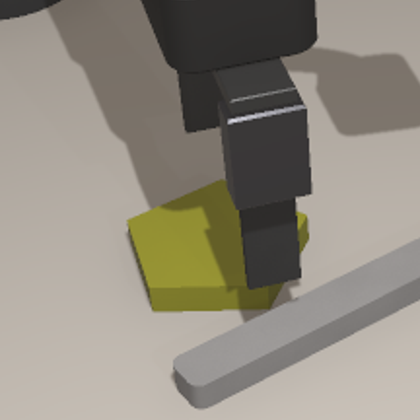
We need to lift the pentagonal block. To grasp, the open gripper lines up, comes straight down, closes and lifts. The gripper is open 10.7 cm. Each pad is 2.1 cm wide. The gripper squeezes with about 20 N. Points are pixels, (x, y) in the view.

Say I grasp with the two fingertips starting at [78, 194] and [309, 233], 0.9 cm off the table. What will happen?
It's held firmly, and lifts cleanly.
